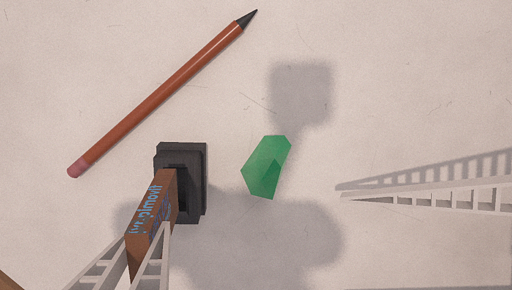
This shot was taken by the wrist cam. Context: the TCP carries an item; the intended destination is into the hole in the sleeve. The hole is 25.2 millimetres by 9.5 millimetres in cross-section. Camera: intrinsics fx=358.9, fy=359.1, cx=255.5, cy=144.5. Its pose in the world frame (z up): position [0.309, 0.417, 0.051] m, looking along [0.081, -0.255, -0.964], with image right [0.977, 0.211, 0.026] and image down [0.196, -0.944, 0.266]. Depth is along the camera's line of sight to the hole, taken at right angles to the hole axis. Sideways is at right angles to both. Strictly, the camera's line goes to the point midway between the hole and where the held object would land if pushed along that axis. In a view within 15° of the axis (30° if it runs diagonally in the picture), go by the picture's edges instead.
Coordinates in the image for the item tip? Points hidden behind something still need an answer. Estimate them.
(169, 190)
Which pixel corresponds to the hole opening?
(176, 192)
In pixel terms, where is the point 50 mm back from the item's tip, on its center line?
(143, 251)
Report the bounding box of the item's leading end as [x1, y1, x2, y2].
[158, 168, 178, 211]
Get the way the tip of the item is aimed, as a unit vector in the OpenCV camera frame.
[-0.04, -0.35, 0.94]
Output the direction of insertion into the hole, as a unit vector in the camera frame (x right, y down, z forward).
[-0.03, -0.27, 0.96]
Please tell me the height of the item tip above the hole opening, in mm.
14.3 mm
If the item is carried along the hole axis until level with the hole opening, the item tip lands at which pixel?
(174, 180)
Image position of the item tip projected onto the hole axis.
(171, 203)
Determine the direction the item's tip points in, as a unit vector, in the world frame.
[-0.03, 0.08, -1.00]
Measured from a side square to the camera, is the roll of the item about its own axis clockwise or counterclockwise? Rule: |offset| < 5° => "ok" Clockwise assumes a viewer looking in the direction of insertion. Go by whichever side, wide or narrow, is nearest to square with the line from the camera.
counterclockwise
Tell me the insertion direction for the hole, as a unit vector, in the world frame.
[0.00, 0.00, -1.00]
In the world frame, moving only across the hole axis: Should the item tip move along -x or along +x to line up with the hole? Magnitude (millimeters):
+x, 2.1 mm
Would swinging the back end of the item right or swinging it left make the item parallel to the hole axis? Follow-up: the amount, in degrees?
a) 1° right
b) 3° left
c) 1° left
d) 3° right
b
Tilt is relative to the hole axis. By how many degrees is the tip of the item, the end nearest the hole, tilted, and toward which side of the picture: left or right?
3° to the left
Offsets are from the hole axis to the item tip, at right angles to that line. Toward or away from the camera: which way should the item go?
Away from the camera
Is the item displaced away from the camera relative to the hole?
No
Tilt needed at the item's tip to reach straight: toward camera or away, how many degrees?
Away, 4°
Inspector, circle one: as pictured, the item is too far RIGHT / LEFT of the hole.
Left
